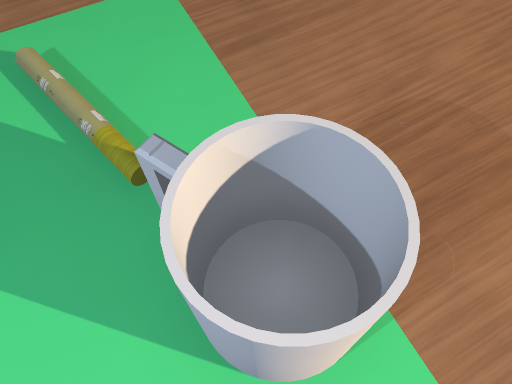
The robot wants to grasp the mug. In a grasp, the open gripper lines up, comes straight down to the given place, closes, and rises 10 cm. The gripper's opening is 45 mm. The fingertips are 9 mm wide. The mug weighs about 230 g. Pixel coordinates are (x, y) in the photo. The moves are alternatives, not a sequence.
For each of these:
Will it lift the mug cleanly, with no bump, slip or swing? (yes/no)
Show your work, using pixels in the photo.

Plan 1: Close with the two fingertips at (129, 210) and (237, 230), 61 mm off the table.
Way in: clear.
The fingers overlap it by 26 mm from their tips.
Width at the pads: 3 mm
Once gripped, the pads press on it head-on.
Weight: about 230 g
Center of mass: (271, 258), 35 mm horizontally from the middle of where it's gripped
The pads can hold that.
Answer: yes

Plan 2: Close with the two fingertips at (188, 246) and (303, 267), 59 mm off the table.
Way in: a finger hits the mug at (174, 203).
Answer: no

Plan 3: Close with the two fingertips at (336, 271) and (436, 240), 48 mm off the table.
Way in: clear.
The fingers overlap it by 39 mm from their tips.
Width at the pads: 6 mm
Once gripped, the pads press on it head-on.
Weight: about 230 g
Center of mass: (271, 258), 45 mm horizontally from the middle of where it's gripped
The pads can hold that.
Answer: yes

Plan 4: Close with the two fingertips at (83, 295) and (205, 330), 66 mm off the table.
Way in: a finger hits the mug at (209, 317).
Answer: no

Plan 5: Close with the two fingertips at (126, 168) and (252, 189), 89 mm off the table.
Way in: clear.
Between the pads: nothing. They close 2 mm short of it.
Answer: no
